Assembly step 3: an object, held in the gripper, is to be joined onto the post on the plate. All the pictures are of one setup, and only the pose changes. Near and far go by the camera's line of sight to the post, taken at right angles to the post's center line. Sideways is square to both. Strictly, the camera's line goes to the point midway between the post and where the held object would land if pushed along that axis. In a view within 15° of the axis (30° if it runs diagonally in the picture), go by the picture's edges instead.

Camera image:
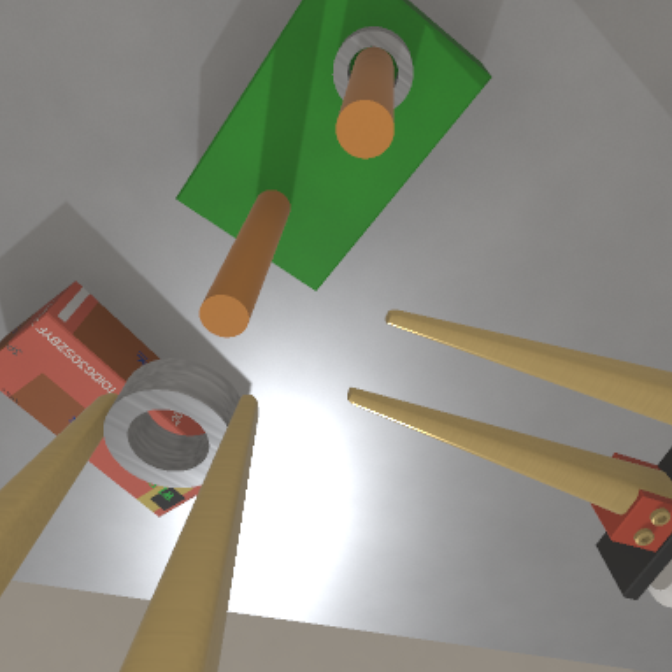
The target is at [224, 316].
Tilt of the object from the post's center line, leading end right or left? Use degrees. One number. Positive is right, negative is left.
0

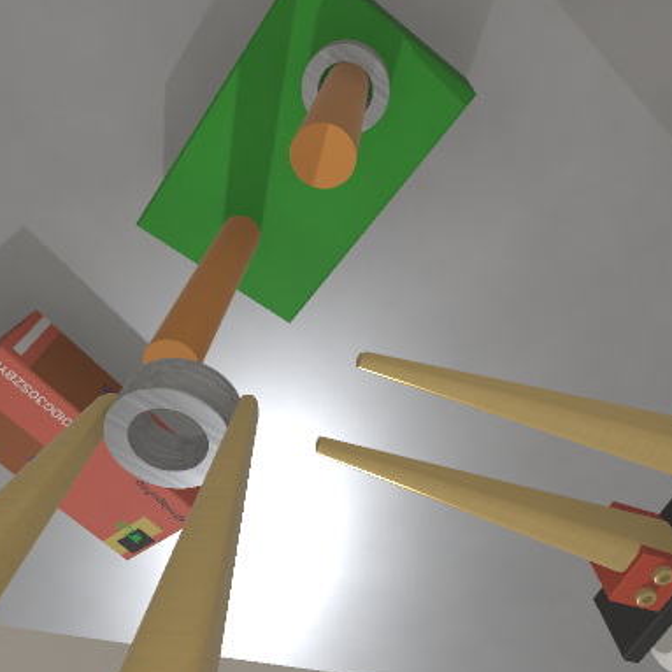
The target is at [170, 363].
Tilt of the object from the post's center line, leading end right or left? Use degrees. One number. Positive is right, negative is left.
1

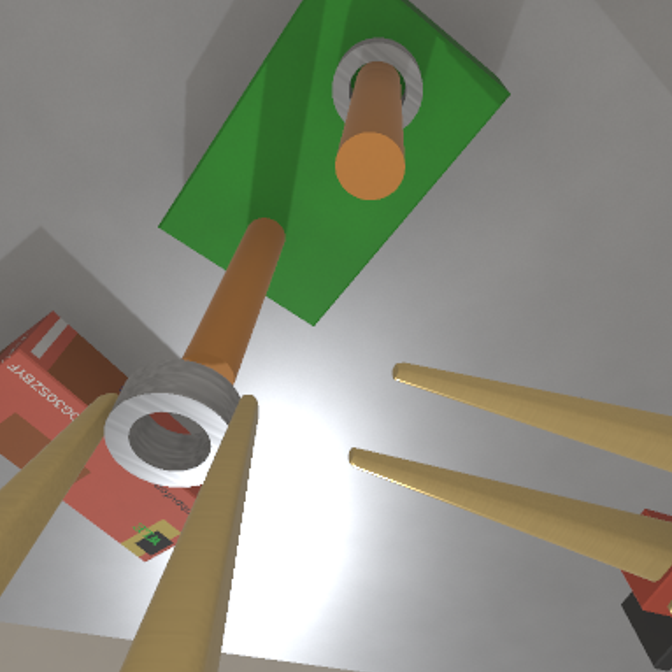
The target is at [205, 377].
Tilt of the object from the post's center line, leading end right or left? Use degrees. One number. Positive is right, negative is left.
-3

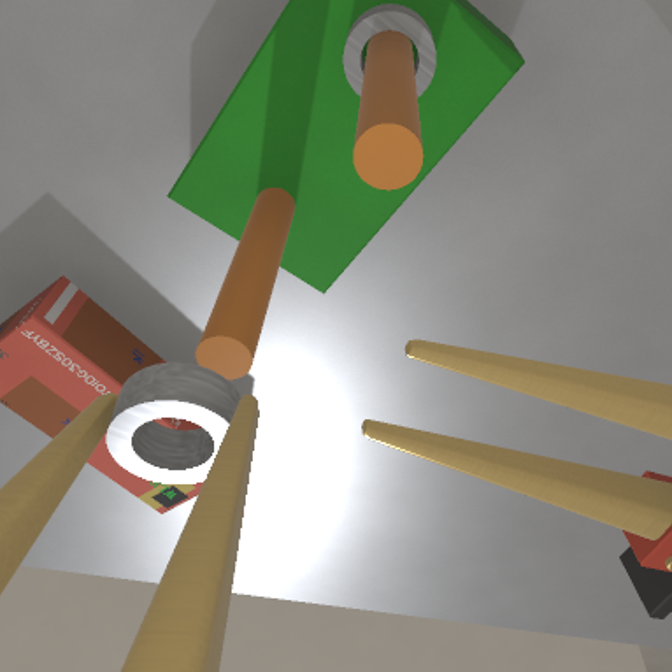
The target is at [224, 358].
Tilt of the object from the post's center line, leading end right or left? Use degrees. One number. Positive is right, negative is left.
-6

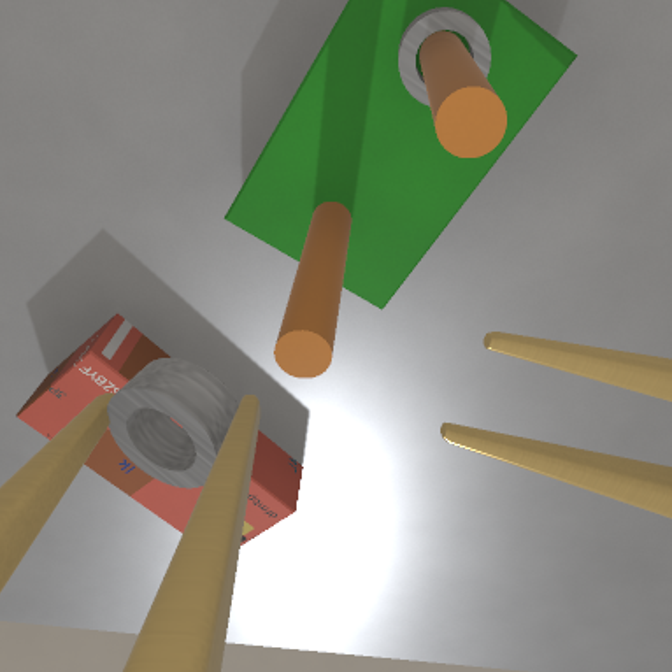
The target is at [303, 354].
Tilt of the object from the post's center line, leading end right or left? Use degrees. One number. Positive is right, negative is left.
17
